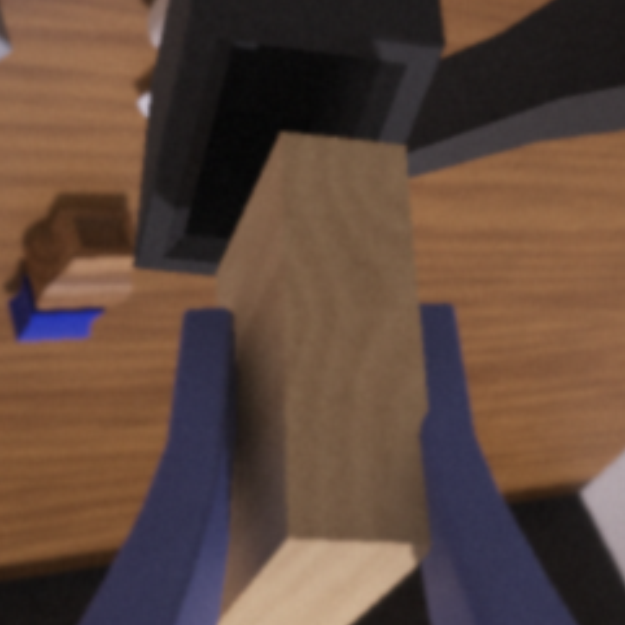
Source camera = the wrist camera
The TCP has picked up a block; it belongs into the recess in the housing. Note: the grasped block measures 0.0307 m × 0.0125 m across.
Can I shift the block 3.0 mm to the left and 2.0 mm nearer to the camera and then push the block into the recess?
Not yet. Tilt the block's rear end 8 degrees nearer to the camera, pivoting on its leading end. Roll it 2 degrees anticlockwise, as seen from its rear end. Then make that move, and push it straight in.
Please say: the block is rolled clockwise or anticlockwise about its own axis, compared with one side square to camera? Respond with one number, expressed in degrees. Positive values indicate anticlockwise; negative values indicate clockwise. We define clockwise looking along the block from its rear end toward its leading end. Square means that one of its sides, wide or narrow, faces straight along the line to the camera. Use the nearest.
-15
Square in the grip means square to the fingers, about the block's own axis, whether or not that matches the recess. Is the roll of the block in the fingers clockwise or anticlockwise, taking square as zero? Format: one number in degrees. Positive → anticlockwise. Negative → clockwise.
-15
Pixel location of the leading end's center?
(304, 212)
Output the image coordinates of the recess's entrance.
(276, 167)
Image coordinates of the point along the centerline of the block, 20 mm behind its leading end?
(309, 405)
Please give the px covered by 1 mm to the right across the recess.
9.4
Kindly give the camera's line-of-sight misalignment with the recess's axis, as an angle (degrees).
53
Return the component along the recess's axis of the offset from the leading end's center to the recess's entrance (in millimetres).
4.2
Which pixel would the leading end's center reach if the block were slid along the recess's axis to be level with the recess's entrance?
(304, 179)
